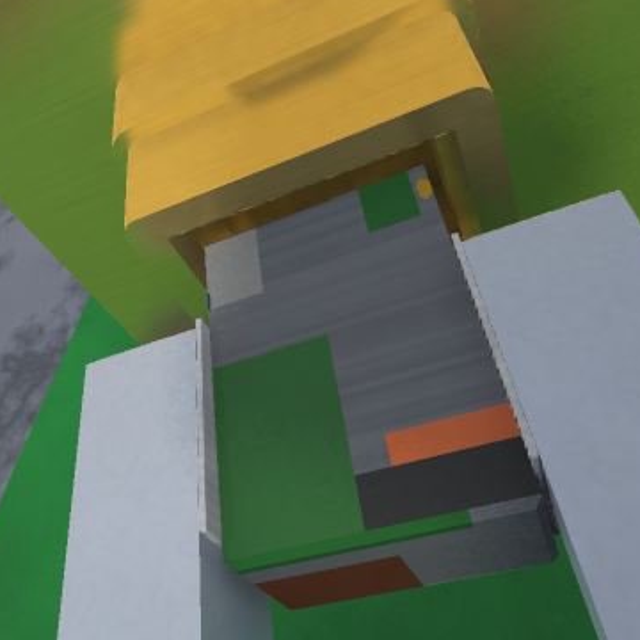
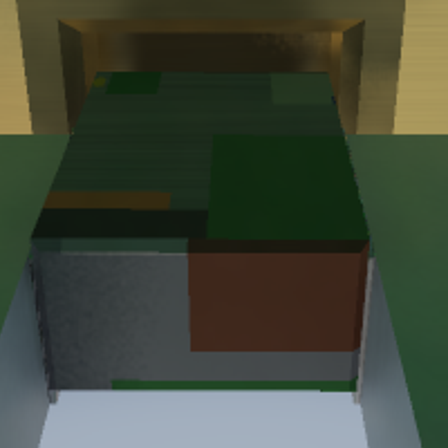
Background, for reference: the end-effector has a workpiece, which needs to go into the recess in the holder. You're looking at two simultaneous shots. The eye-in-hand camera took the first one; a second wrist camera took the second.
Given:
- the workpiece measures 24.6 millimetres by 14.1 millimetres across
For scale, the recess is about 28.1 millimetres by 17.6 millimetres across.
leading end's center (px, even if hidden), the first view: [328, 243]
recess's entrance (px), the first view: [333, 250]
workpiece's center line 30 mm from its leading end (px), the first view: [379, 488]
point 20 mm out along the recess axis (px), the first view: [363, 397]
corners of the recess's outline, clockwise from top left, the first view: [190, 243], [439, 151], [469, 256], [251, 326]
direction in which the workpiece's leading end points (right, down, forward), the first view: [-0.04, -0.78, 0.63]
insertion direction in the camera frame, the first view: [-0.04, -0.78, 0.63]
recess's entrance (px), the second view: [212, 115]
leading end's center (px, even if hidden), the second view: [213, 130]
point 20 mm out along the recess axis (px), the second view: [207, 200]
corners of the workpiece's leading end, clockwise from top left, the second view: [105, 75], [320, 75], [315, 181], [113, 181]
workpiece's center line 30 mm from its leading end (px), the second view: [204, 275]
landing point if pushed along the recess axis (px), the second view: [213, 129]
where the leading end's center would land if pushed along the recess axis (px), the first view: [327, 241]
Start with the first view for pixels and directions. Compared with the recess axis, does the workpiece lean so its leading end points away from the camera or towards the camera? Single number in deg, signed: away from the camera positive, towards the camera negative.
0
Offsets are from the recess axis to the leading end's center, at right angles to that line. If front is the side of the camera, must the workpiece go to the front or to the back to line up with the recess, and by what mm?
To the back, 1.6 mm.
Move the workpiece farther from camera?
Yes
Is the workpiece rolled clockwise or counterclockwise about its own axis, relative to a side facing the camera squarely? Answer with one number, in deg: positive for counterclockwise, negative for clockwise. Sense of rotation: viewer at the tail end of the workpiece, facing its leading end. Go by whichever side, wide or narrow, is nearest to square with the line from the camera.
+10
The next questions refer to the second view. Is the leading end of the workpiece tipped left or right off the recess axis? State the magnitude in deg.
0°
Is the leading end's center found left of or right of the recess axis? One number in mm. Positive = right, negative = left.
+0.2
